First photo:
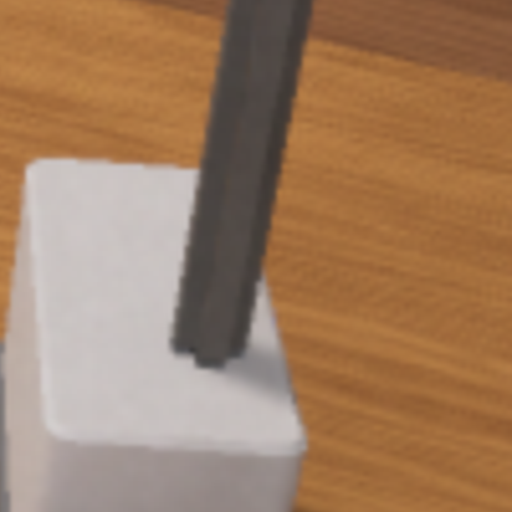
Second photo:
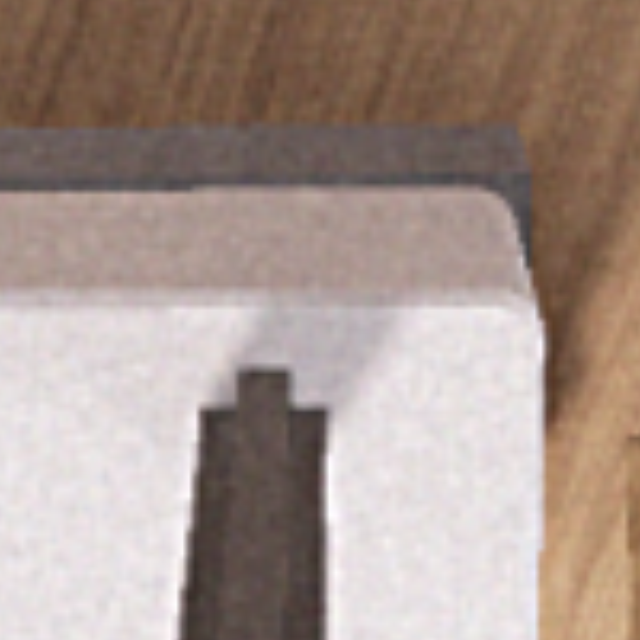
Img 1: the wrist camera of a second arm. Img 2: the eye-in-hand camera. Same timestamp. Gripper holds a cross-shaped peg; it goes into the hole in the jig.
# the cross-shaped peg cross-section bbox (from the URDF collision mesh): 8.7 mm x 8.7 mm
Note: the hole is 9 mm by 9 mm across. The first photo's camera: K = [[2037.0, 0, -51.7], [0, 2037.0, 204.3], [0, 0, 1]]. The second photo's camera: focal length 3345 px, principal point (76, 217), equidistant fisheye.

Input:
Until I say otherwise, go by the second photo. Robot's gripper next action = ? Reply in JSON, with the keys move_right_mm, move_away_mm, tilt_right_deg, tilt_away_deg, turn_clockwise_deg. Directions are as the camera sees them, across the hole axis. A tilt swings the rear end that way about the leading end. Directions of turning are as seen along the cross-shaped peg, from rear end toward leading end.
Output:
{"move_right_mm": 0.0, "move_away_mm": 0.0, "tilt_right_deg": 0, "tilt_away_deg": 0, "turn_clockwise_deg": 0}
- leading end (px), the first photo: (208, 341)
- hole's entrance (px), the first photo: (207, 348)
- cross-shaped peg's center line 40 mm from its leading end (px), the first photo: (263, 39)
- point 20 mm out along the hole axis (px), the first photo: (233, 204)
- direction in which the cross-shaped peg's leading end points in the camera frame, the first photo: [-0.09, 0.86, 0.49]
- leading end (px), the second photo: (263, 435)
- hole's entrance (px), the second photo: (264, 430)
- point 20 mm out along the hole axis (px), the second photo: (260, 522)
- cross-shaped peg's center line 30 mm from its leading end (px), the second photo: (256, 580)
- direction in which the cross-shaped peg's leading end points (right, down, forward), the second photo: [0.07, -0.23, 0.97]
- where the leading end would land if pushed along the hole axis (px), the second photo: (263, 430)
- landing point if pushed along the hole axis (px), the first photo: (207, 348)
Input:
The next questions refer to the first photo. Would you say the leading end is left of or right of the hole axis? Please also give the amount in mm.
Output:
0.0 mm
